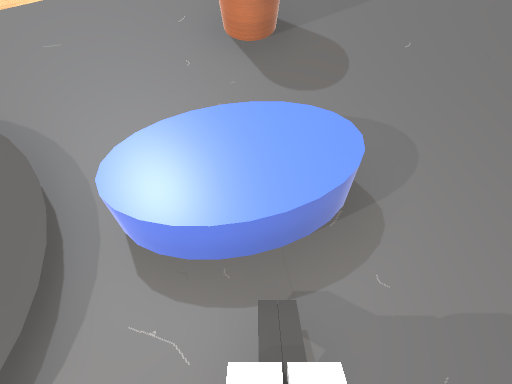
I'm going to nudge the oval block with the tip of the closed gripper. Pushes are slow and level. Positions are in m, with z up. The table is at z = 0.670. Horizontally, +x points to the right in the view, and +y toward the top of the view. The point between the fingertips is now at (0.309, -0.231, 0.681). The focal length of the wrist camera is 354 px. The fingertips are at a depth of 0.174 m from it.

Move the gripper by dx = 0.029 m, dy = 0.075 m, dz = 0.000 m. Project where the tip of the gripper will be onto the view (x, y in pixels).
(320, 184)

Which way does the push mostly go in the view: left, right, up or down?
up

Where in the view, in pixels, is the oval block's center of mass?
(236, 178)

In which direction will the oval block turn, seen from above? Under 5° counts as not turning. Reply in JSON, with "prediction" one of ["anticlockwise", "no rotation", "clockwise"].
{"prediction": "anticlockwise"}
